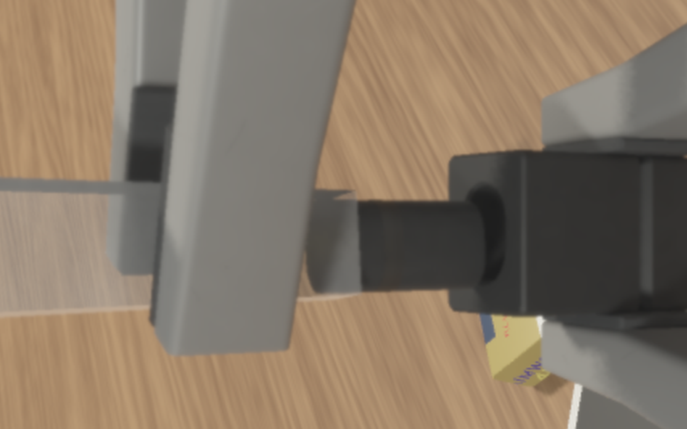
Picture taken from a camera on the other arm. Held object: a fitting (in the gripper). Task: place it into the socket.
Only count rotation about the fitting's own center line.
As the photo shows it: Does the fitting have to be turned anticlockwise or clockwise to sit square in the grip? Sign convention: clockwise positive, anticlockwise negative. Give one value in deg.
26
